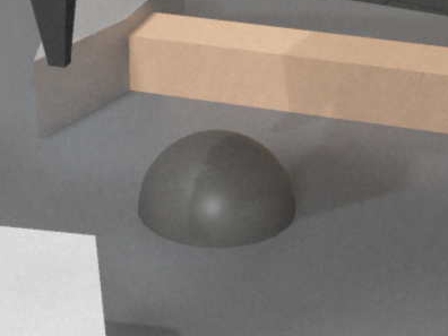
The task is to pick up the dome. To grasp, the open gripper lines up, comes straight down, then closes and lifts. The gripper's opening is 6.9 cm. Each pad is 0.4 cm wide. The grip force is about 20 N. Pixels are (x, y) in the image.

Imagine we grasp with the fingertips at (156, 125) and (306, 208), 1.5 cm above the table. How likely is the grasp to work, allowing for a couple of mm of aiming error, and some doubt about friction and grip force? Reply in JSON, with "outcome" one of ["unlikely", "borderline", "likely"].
{"outcome": "unlikely"}
